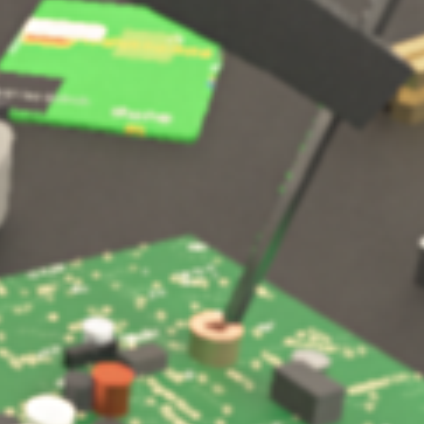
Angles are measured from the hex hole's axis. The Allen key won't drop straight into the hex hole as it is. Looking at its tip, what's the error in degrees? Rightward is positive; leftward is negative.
-16°
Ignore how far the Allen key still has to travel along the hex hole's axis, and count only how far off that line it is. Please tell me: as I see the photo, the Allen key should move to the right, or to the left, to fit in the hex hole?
To the left
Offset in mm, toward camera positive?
2.5 mm
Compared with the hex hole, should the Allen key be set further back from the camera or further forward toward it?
Further back
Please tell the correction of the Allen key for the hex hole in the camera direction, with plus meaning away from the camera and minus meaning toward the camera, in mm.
+2.5 mm
